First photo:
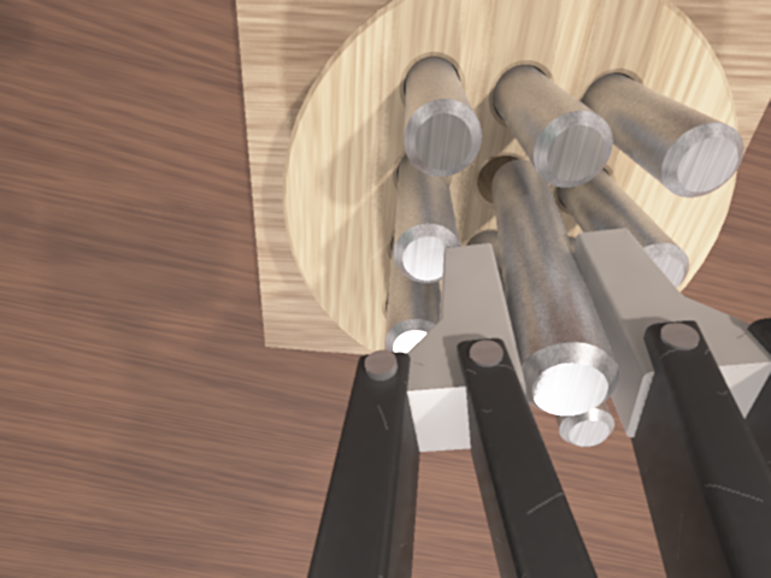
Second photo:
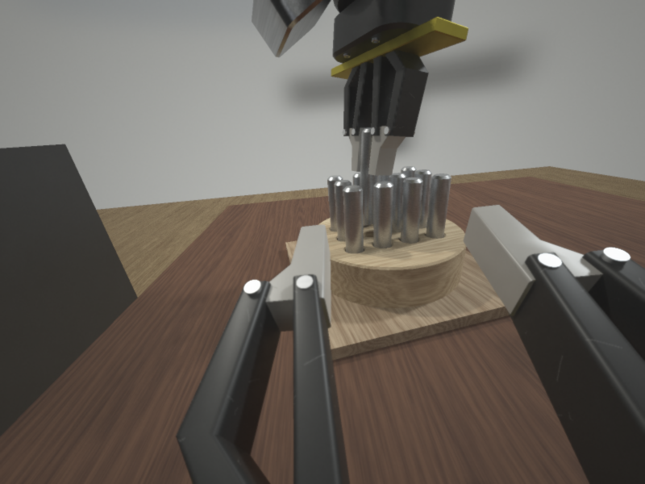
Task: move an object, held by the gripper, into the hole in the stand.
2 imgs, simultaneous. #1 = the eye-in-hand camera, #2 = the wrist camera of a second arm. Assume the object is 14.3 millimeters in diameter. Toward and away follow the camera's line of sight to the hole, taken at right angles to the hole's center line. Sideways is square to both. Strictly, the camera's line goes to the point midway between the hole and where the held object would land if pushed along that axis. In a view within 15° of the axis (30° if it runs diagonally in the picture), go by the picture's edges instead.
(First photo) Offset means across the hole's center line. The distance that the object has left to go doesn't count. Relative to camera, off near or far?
Near

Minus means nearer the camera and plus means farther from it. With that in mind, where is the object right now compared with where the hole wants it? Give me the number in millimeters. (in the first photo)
-2.0 mm

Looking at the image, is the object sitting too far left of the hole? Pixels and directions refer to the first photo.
No

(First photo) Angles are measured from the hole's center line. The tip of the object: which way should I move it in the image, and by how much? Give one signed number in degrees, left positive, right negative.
5°

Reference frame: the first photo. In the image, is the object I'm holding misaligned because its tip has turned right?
Yes
